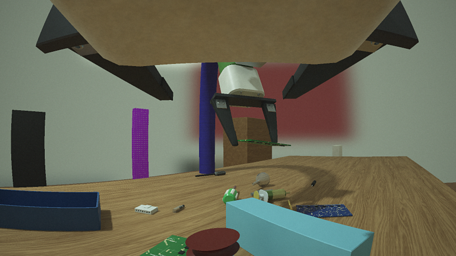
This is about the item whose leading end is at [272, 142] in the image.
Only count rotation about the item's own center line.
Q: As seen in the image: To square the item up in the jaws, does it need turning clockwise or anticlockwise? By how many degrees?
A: Anticlockwise, 7°
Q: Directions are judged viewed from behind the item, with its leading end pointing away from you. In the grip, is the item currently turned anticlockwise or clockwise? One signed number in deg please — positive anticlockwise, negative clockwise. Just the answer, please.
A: 7
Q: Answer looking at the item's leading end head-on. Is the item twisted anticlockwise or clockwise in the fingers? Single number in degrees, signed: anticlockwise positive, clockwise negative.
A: -7
